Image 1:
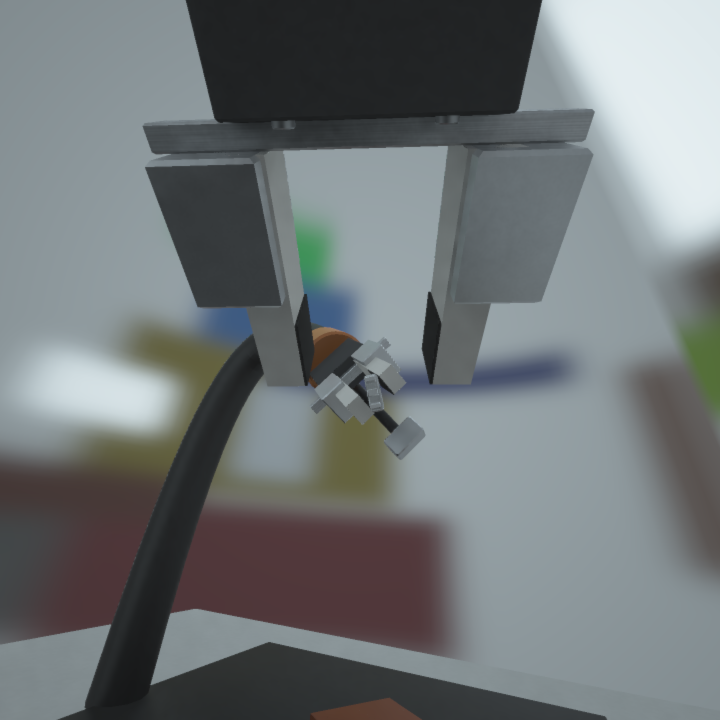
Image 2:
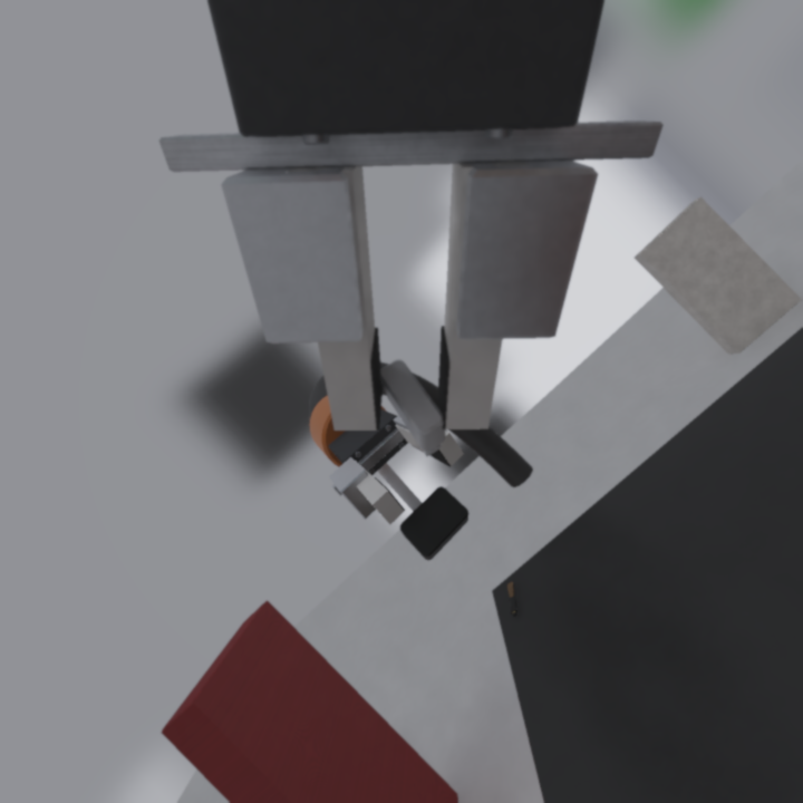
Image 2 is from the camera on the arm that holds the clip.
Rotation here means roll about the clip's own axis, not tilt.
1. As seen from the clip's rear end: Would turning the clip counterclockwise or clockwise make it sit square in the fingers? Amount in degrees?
Clockwise, 32°
